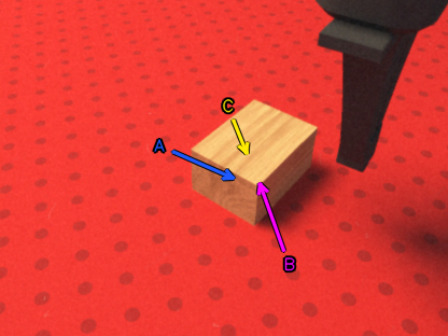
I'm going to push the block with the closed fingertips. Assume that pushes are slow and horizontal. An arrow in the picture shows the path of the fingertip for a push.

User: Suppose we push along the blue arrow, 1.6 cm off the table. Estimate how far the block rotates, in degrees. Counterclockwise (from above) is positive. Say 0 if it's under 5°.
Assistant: 29

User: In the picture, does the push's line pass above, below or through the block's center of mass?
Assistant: Below it

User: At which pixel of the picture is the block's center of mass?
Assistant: (254, 158)

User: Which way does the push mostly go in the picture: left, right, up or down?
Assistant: right
